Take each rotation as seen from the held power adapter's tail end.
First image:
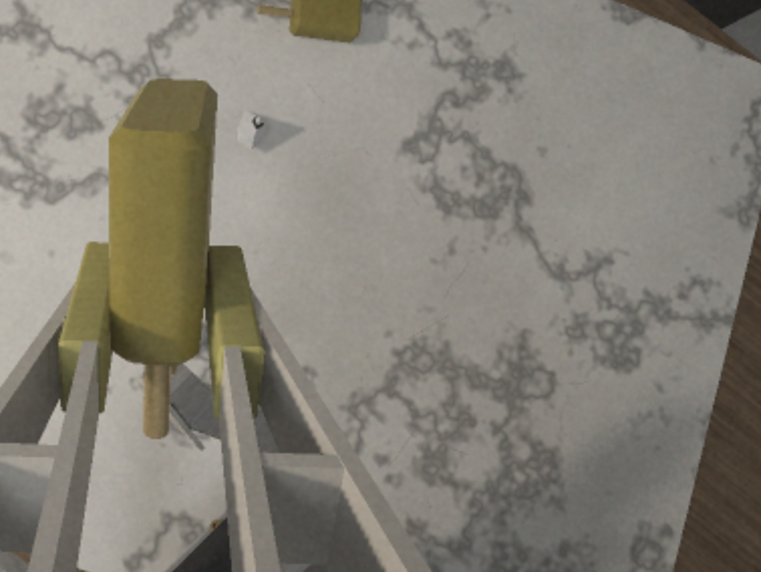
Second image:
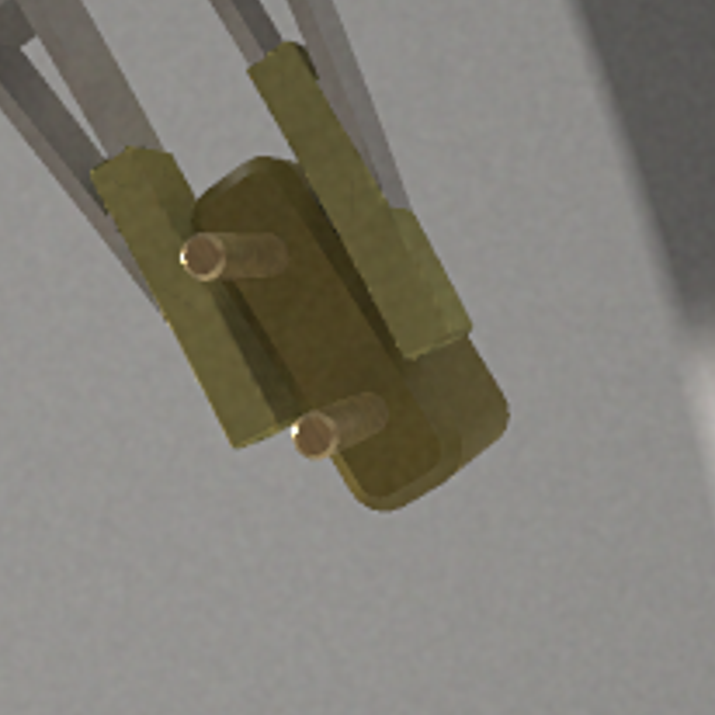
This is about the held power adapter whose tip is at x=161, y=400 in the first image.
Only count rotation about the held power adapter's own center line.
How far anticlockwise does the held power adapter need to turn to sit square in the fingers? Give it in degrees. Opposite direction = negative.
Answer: 5

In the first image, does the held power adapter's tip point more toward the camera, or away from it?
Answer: away

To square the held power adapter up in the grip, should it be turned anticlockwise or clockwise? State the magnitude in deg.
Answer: anticlockwise, 5 deg
